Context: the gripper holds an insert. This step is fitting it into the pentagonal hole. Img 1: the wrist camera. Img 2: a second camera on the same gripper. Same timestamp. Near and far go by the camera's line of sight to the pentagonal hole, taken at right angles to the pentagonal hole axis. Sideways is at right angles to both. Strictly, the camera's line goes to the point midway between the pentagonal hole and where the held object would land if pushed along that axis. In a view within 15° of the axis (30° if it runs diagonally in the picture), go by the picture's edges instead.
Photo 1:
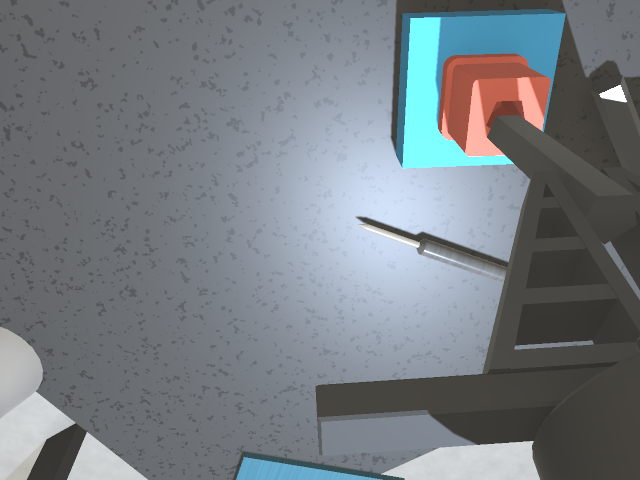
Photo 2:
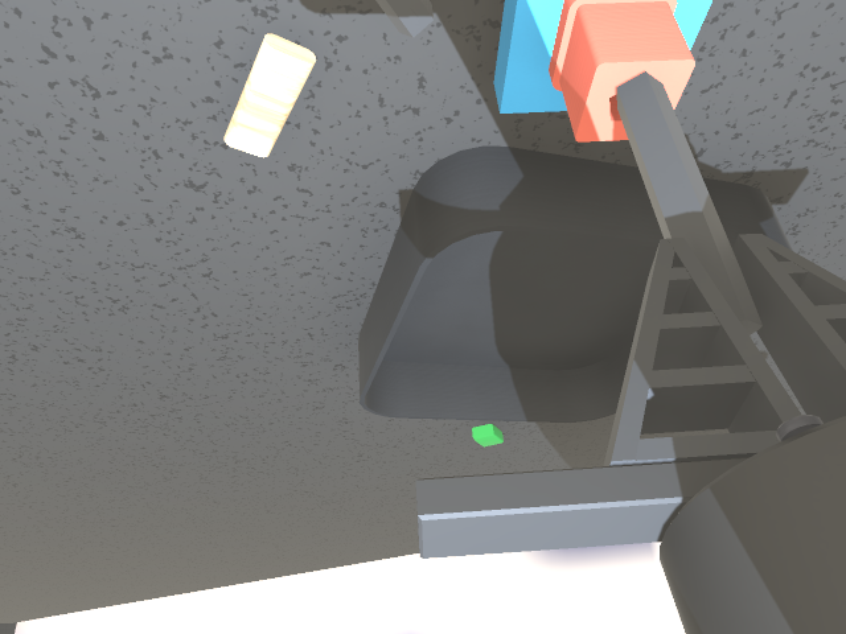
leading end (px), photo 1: [505, 131]
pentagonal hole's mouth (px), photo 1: [506, 118]
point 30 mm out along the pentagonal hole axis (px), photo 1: [547, 151]
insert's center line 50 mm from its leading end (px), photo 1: [576, 189]
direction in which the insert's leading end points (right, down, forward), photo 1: [-0.01, -0.45, 0.89]
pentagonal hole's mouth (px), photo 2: [631, 103]
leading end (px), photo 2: [637, 91]
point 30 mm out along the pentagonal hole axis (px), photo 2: [665, 195]
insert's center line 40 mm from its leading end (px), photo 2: [689, 225]
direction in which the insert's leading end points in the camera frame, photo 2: [-0.11, -0.88, 0.46]
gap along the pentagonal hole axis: 0.5 mm
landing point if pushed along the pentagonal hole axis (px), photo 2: [636, 90]
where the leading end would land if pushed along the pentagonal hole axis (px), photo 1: [505, 130]

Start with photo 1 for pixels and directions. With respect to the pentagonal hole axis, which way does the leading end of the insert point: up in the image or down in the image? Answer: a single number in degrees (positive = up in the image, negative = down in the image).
-2.3

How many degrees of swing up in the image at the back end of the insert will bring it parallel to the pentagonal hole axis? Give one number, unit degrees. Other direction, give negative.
-2.3

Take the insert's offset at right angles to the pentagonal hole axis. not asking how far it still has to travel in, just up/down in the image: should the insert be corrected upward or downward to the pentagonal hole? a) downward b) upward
b

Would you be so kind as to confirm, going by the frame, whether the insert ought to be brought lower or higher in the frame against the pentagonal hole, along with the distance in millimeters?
Higher, 3.9 mm

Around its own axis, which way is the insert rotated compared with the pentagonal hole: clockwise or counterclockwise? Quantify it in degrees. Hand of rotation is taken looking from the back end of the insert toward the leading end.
counterclockwise, 0.7°

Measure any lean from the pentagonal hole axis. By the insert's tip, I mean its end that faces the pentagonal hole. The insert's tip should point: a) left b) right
a

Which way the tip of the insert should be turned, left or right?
It should be turned to the left.
